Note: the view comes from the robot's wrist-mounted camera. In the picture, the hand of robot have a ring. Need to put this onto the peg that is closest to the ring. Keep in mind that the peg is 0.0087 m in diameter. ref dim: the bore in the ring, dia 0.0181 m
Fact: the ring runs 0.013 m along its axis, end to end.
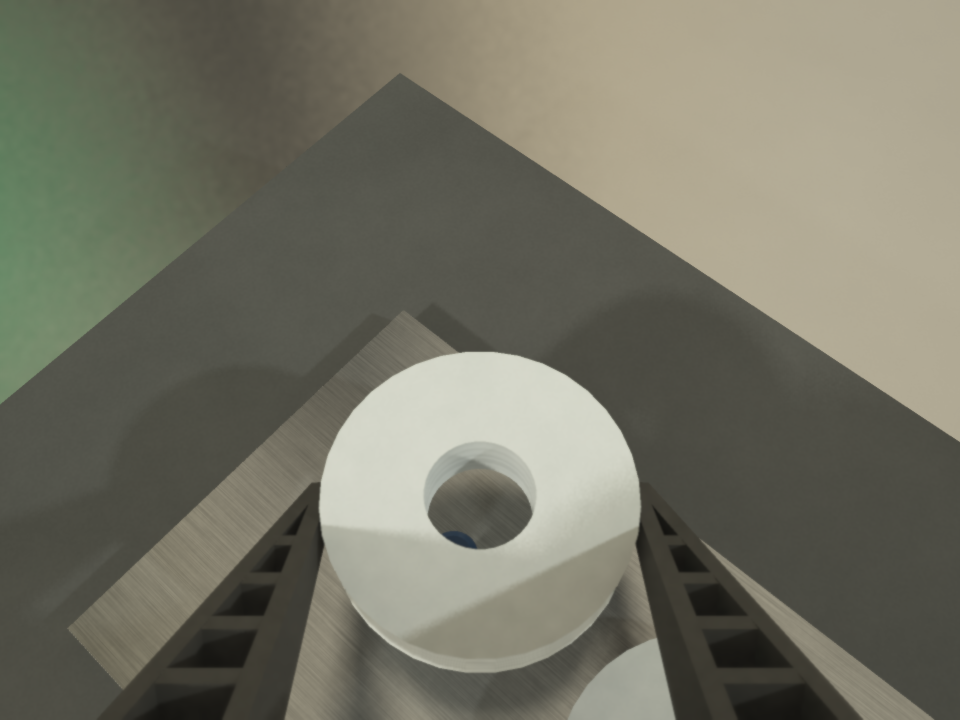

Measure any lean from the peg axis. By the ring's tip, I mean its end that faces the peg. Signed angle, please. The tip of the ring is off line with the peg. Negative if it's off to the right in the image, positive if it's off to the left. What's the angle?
2°
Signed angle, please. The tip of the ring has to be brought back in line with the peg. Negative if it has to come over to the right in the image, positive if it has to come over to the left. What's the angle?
-2°
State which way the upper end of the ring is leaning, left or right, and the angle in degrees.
Right, 2 degrees
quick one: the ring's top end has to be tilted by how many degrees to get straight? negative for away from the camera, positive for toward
-2°
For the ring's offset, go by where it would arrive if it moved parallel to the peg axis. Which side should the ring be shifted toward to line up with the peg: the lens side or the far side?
the lens side
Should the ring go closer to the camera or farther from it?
Closer
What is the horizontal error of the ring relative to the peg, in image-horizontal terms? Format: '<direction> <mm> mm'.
right 5.5 mm
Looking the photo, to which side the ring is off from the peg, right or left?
Right
